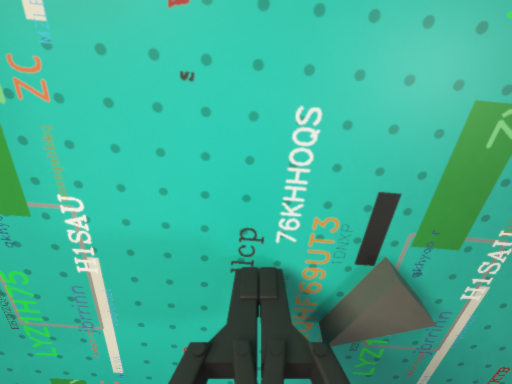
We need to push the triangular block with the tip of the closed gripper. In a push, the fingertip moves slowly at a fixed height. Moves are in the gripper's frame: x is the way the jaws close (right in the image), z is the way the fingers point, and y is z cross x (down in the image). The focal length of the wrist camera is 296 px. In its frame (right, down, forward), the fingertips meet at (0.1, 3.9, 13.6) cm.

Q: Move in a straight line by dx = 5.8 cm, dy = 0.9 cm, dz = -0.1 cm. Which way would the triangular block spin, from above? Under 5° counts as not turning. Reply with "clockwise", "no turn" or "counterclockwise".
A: clockwise
